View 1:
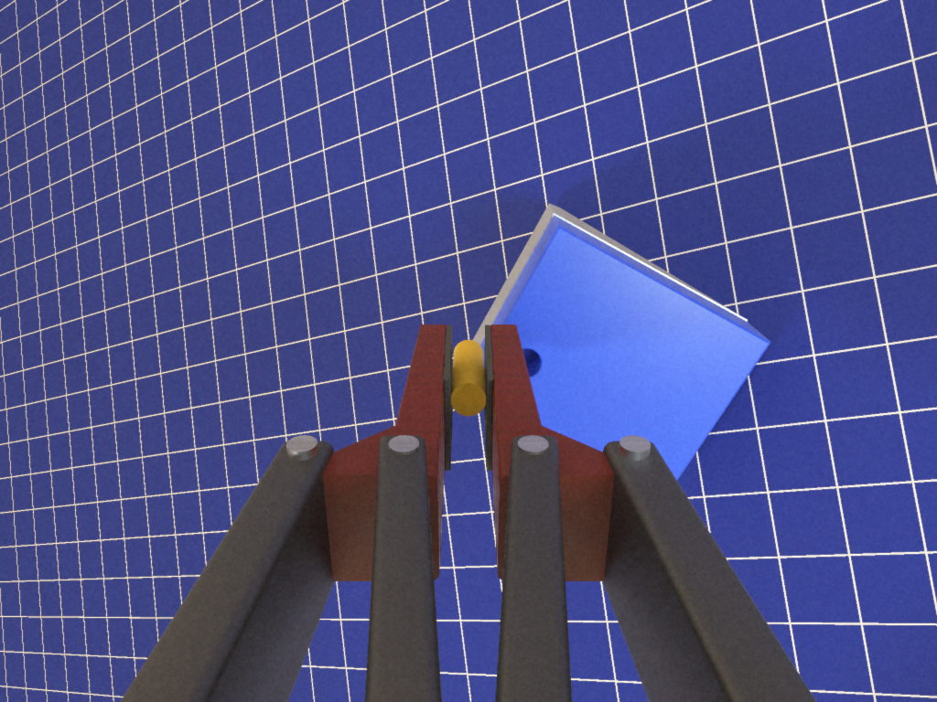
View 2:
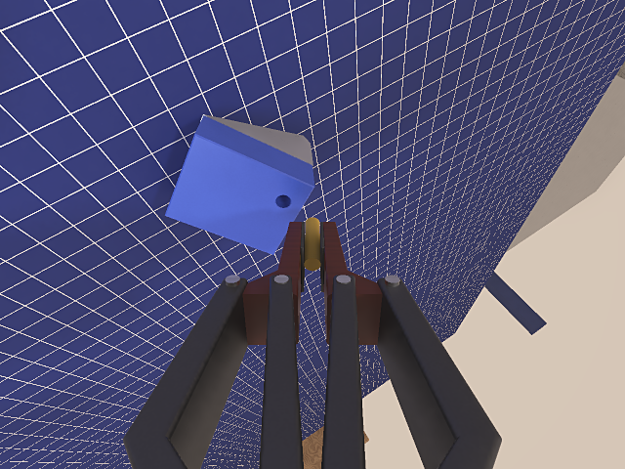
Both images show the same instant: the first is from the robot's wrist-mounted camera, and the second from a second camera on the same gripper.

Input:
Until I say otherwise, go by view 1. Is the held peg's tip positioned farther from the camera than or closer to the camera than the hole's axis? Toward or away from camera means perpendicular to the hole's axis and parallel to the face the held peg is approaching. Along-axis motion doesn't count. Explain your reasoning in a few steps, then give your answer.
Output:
View 1: tip at (468, 354), hole at (526, 363)
View 2: tip at (312, 223), hole at (283, 201)
Let g be the gap along the axis, d the offset away from view 1's camera, and s the offset to the right in view 1
s ≈ -13.7 mm
In view 1 it looks -2.8 mm out along the axis: 0.28 g + 0.95 d + 0.12 s = -2.8
In view 2 it looks 9.7 mm out along the axis: 0.53 g - 0.85 d - 0.01 s = 9.7
Solving: g = 10.9 mm, d = -4.4 mm
Final answer: closer

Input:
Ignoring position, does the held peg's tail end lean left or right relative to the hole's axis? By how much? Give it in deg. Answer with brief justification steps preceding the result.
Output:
Tip at (468, 354)
20 mm back along its center line: (468, 382)
If it were straight, that would be at (462, 380)
The difference has a component of 5.6 px right
At about 4.9 px/mm, that's 5.6 / 4.9 = 1.1 mm
Its tail end leans asin(1.1 / 20) = 3° that way, so its tip points left
Final answer: 3° right
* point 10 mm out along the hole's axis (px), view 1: (527, 375)
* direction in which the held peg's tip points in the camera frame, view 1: [0.00, -0.29, 0.96]
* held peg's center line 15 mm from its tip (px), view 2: (312, 242)
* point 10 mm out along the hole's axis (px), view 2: (283, 213)
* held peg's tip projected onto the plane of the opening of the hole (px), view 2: (311, 210)
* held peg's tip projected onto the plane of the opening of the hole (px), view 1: (471, 341)
